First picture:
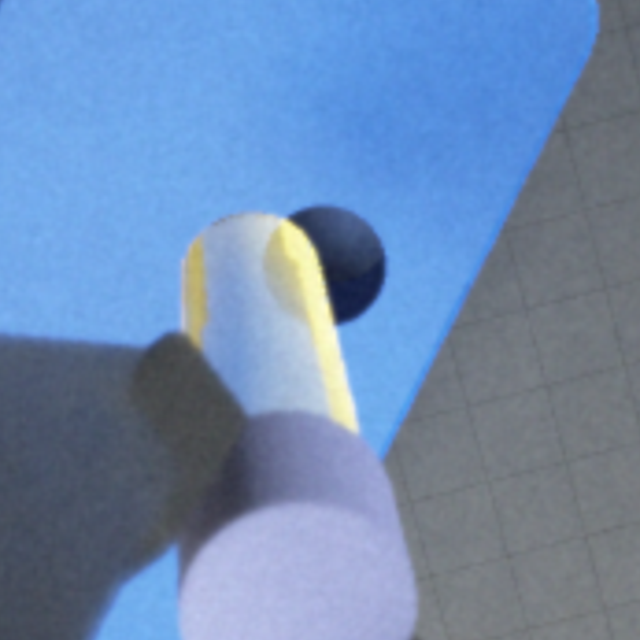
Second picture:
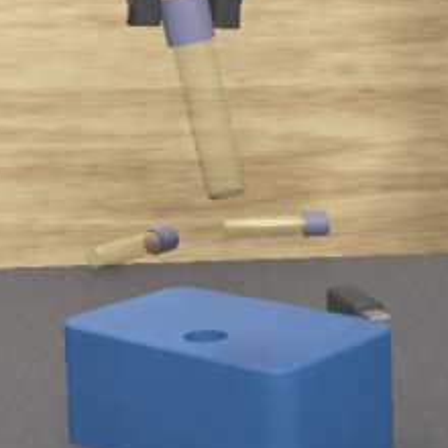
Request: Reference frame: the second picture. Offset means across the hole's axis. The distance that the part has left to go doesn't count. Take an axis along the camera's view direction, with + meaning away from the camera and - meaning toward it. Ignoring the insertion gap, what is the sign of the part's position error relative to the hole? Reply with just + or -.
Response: +
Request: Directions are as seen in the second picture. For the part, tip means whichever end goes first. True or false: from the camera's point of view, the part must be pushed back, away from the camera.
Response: False
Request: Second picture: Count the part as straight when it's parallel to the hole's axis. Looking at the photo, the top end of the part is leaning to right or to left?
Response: left
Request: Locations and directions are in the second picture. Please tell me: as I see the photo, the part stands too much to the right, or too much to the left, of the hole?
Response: Too much to the right
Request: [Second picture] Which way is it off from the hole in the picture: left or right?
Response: Right
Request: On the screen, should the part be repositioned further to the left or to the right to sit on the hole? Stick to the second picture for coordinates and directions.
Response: It should be repositioned further to the left.
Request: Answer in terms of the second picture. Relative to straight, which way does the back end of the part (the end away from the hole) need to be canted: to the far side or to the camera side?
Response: Far side
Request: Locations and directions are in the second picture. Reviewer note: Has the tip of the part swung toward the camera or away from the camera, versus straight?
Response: The tip has swung 4° away from the camera.
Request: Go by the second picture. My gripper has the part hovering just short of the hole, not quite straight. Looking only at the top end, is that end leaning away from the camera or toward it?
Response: Toward the camera.
